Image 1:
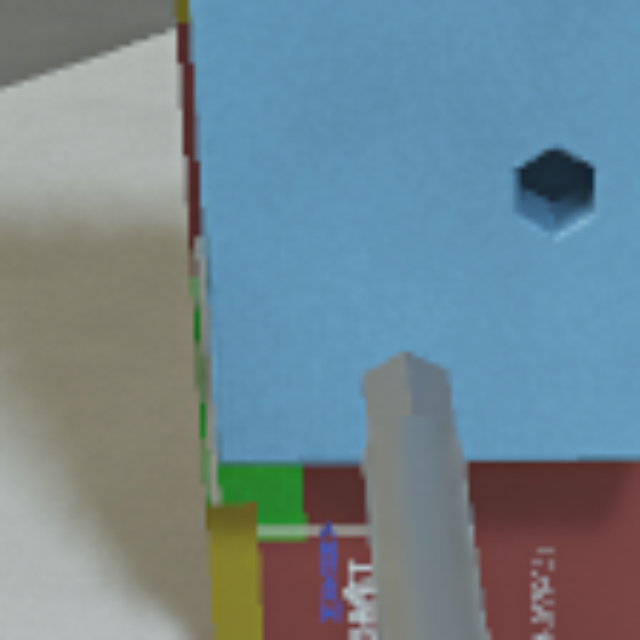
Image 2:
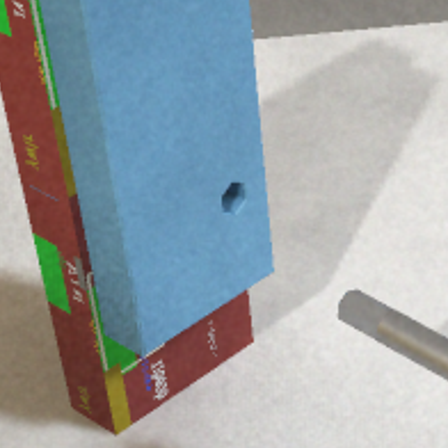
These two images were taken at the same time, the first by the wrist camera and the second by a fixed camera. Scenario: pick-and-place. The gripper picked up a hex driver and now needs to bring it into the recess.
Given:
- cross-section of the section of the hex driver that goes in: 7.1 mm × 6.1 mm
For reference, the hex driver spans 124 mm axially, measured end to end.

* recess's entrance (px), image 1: [555, 193]
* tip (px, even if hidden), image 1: [406, 391]
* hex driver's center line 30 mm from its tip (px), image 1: [429, 611]
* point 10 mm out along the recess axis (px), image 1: [559, 234]
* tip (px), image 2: [346, 303]
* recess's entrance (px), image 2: [234, 198]
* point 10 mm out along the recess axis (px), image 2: [268, 215]
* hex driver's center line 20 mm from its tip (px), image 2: [429, 349]
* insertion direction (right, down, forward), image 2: [-0.78, -0.45, 0.43]
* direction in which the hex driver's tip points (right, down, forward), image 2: [-0.81, -0.48, 0.33]
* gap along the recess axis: 42 mm
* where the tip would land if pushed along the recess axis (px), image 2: [192, 223]
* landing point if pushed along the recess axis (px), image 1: [410, 194]
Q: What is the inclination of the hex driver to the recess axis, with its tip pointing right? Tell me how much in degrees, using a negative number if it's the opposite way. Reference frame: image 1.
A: -3
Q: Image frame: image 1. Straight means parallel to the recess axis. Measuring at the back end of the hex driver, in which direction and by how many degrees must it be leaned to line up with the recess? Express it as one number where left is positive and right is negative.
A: +3°
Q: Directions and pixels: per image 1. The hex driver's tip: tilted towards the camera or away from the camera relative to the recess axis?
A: towards
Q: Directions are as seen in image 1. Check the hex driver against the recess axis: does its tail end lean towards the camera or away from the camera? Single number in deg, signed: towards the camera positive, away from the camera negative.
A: -6
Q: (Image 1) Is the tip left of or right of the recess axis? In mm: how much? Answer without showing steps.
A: left, 12 mm
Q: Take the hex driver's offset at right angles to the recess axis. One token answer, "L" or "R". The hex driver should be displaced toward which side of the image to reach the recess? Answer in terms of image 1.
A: R
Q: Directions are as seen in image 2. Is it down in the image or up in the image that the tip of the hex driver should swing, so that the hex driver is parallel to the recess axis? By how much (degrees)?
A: down, 2°
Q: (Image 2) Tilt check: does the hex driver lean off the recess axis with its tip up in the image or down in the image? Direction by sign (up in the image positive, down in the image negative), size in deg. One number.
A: 2
